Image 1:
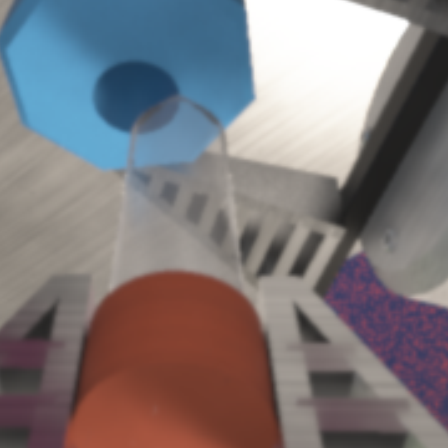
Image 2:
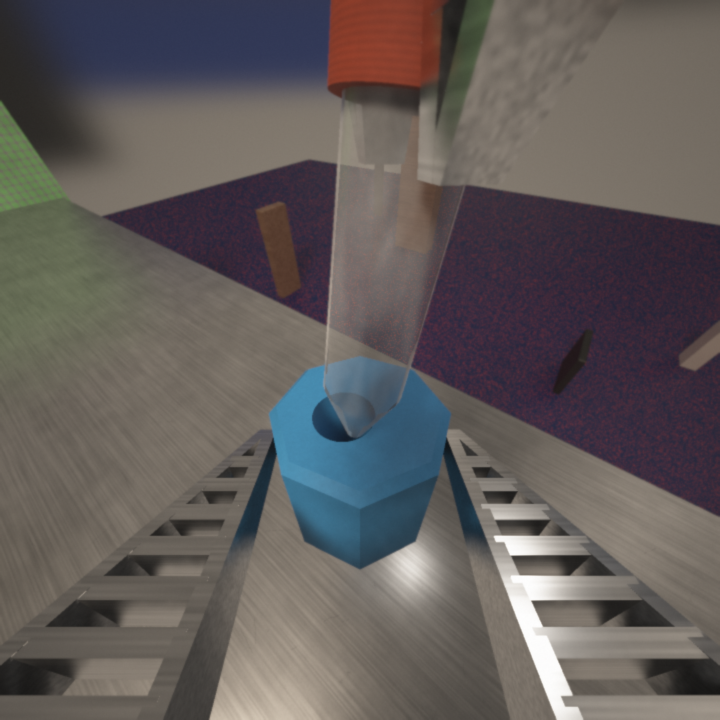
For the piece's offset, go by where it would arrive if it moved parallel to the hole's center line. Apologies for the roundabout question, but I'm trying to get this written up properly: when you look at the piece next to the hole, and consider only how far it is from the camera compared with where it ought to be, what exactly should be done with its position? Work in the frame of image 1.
Move it farther from the camera
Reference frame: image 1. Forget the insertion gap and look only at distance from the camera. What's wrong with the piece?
Too close to the camera.
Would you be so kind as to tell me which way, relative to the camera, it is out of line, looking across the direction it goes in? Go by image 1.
Toward the camera
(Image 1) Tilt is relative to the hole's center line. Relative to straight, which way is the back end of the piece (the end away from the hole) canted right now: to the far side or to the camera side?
Camera side
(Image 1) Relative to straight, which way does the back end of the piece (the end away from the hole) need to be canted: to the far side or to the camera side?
Far side
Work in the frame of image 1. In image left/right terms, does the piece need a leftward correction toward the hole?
Yes
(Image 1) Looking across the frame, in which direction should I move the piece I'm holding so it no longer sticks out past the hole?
To the left.
